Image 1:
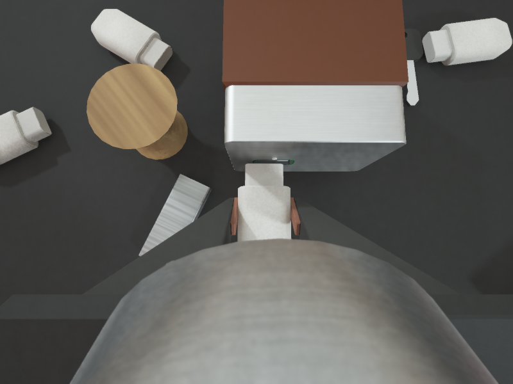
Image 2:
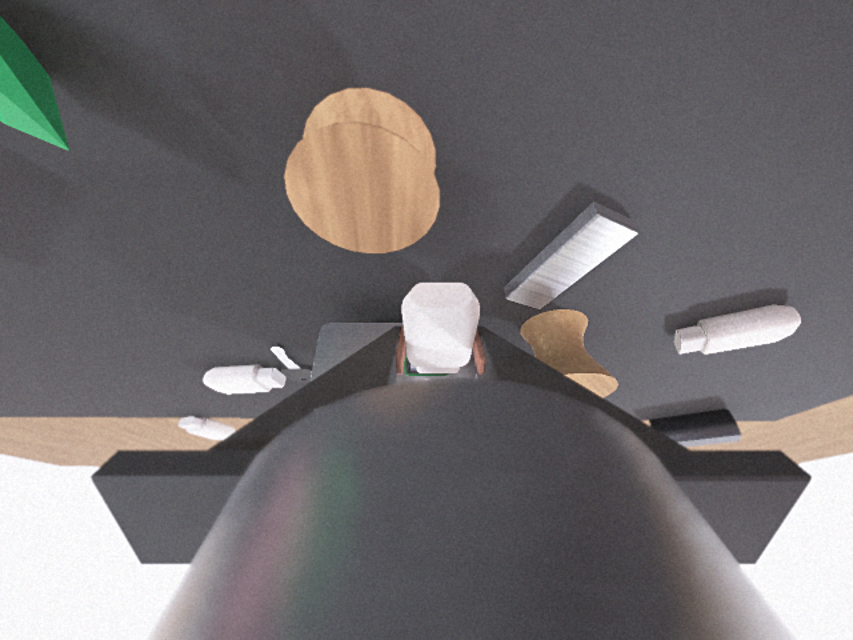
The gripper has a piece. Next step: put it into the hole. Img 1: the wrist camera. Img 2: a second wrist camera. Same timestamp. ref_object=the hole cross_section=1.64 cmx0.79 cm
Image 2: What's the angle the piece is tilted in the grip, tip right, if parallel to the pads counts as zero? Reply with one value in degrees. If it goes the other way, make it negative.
0
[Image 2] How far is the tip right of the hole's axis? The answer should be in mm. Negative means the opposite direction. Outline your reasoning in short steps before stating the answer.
Tip at (438, 364), hole at (427, 364)
Gap along the axis ≈ 1.5 mm
Pushed straight in, it lands at (437, 366)
Its miss has a component of 10.7 px right
Scale that way ≈ 2.66 px/mm
Offset = 10.7 / 2.66 = 4.0 mm
So: +4.0
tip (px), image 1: (264, 165)
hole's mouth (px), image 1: (273, 162)
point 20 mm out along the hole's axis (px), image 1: (273, 208)
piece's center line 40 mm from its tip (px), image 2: (441, 301)
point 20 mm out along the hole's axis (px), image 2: (427, 338)
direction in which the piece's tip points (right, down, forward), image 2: [0.00, 0.55, 0.84]
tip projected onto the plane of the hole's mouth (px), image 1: (264, 161)
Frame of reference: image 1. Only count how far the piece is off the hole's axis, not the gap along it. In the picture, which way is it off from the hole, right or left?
left
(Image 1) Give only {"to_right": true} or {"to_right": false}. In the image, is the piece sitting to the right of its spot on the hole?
{"to_right": false}
